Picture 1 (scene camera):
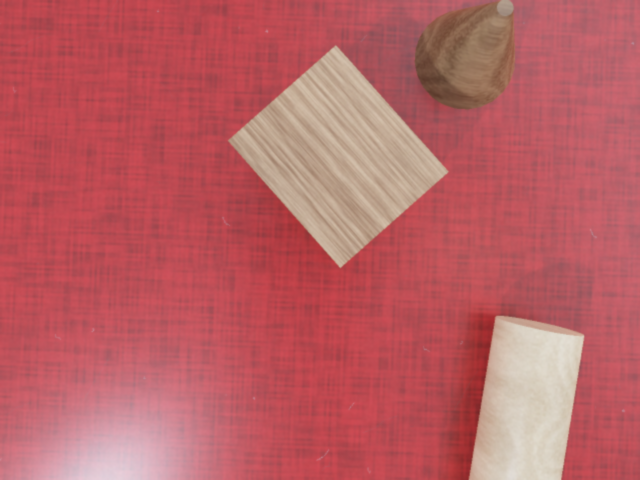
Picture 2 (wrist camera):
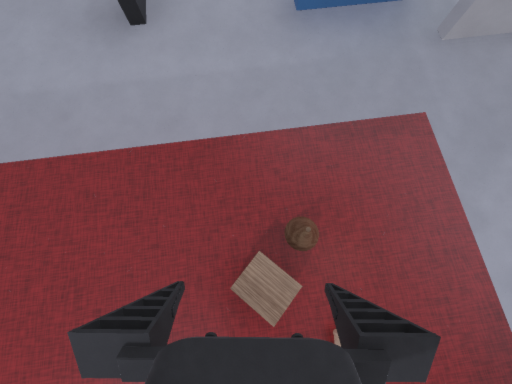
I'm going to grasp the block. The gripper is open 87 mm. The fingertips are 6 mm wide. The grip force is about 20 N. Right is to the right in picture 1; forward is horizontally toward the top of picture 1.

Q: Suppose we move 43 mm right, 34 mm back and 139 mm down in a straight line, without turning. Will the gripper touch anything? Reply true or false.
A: true
